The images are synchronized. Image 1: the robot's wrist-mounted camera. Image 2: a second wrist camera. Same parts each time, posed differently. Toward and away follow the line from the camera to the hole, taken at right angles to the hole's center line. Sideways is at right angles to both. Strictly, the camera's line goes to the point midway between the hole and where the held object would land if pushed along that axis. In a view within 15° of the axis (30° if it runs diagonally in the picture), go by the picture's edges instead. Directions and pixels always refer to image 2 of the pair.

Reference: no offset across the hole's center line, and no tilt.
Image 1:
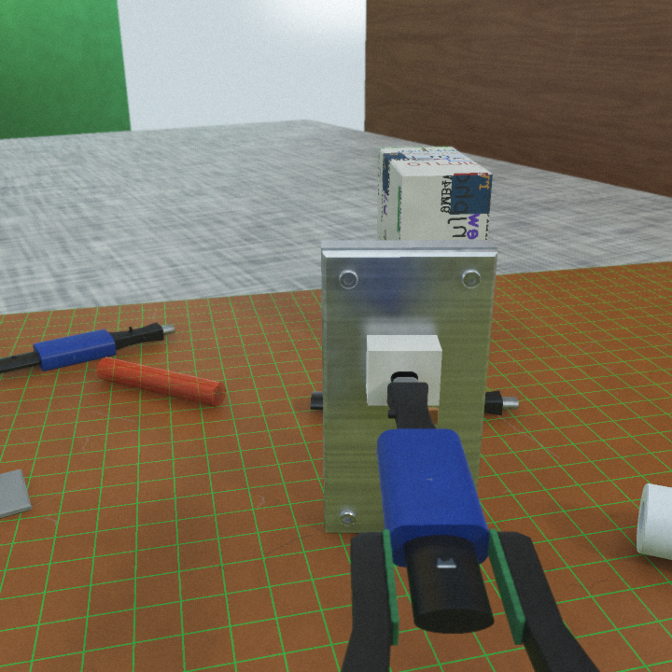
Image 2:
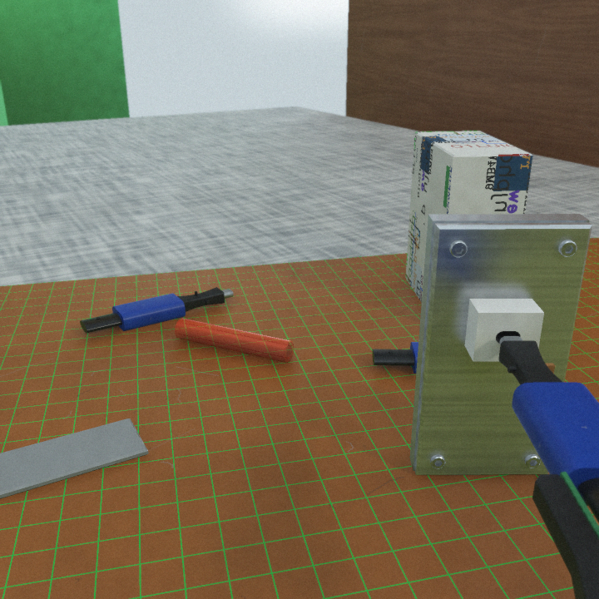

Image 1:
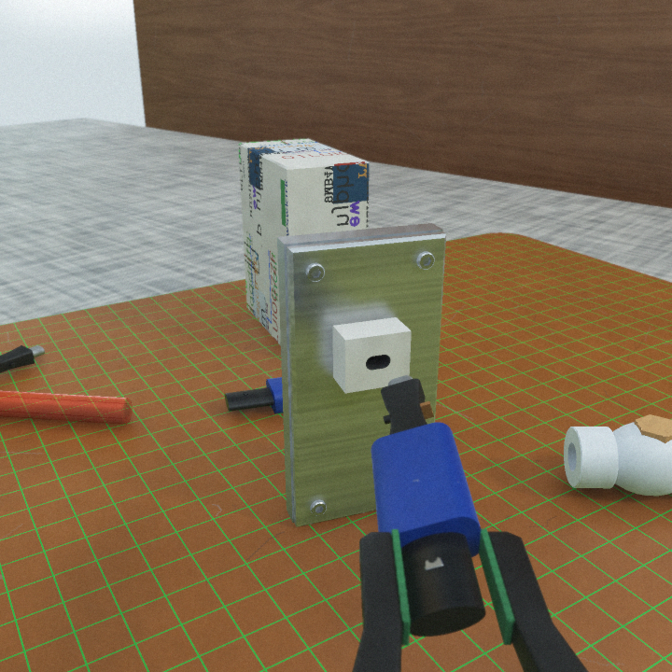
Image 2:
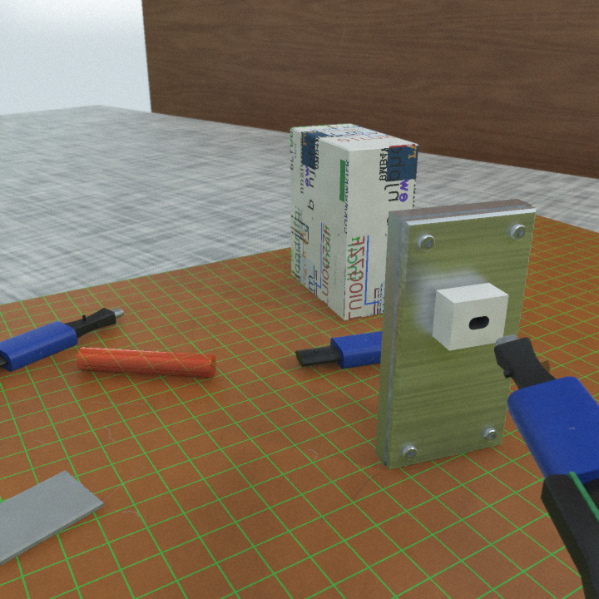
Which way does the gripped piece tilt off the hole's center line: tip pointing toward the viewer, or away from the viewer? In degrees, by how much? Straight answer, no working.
away, 15°
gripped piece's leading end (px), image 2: [506, 341]
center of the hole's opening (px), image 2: [479, 322]
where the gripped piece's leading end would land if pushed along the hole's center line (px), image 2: [482, 324]

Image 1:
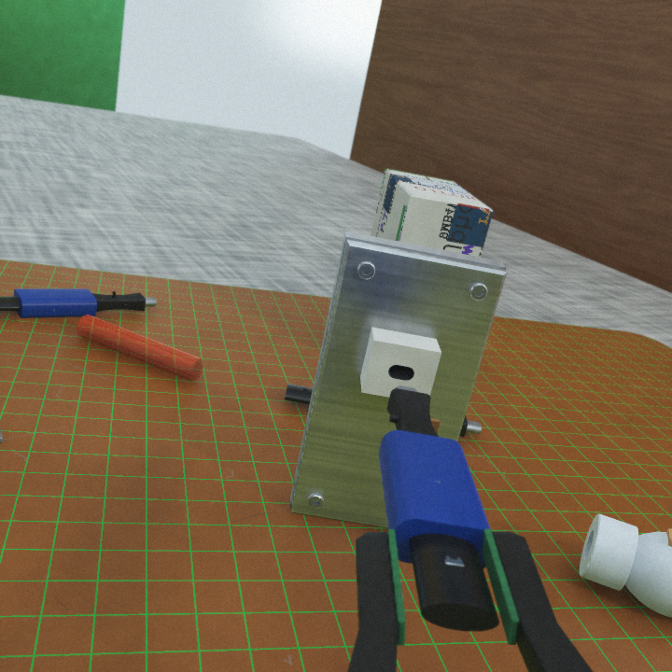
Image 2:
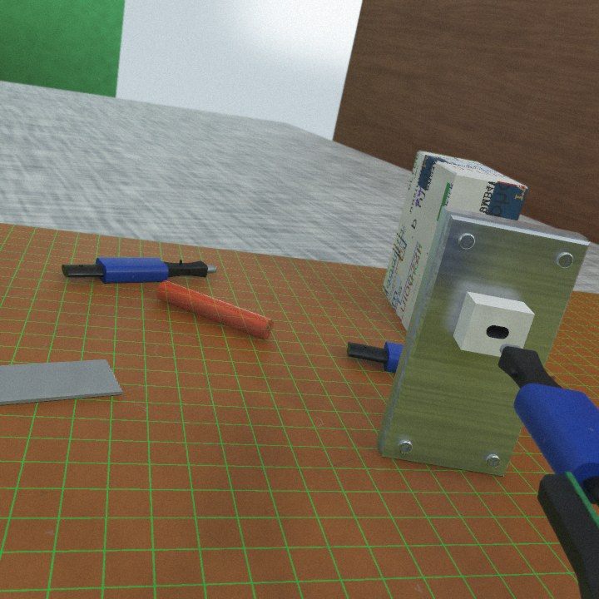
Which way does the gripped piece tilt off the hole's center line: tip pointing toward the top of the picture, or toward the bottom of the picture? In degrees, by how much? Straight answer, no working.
0°
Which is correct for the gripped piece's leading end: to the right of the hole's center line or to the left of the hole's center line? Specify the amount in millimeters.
0.0 mm
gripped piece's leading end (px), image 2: [510, 349]
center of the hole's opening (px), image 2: [497, 332]
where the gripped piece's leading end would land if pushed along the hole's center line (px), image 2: [497, 332]
